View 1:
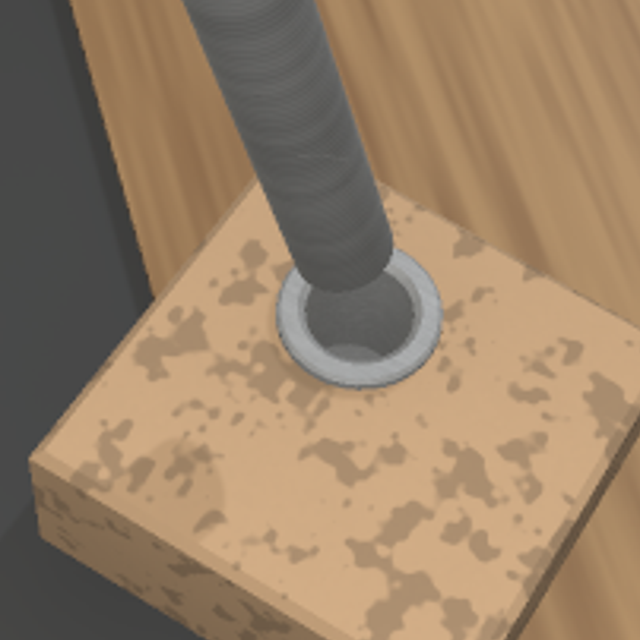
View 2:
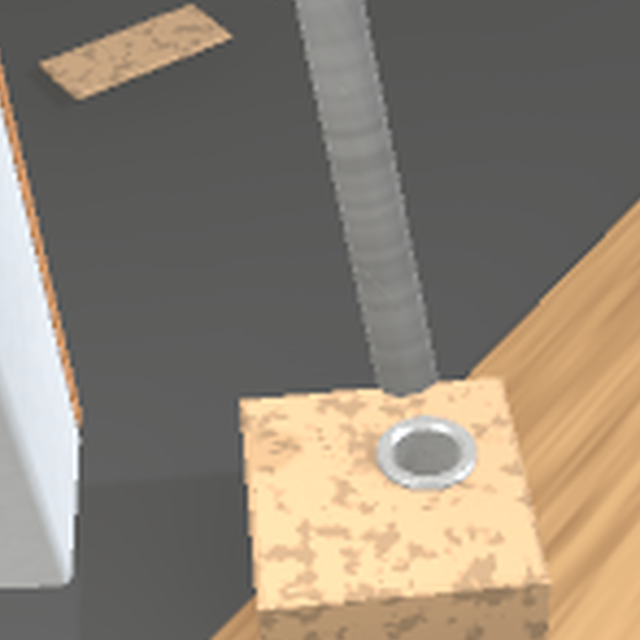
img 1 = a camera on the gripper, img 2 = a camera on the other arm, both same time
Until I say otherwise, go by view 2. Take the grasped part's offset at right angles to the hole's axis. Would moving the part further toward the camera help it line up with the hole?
Yes

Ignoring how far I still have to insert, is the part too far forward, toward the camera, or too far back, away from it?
It's too far back.

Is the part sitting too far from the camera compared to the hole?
Yes

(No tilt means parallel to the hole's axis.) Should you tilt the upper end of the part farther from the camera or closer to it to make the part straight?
closer

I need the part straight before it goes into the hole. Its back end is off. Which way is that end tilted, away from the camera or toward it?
Away from the camera.

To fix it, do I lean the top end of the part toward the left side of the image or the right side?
Right side

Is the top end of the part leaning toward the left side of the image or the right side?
Left side

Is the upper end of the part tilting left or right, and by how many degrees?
Left, 9 degrees

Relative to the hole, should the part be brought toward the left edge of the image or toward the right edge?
It should be brought toward the right edge.
